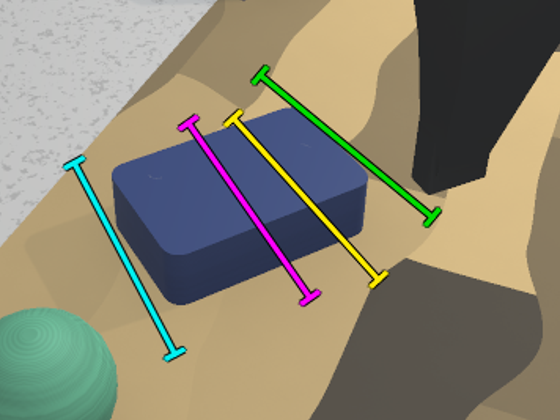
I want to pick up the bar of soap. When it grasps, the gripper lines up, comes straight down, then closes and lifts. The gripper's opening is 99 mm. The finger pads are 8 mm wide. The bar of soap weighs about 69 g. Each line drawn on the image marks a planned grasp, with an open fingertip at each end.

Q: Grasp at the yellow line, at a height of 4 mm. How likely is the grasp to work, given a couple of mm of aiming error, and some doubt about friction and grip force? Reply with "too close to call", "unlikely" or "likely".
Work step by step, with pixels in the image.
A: Open fingertips: (233, 118) and (378, 279)
Way in: clear.
The fingers overlap it by 19 mm from their tips.
Width at the pads: 49 mm
Once gripped, the pads press on it head-on.
Weight: about 69 g
Center of mass: (239, 199), 25 mm horizontally from the middle of where it's gripped
The pads can hold that.
Answer: likely
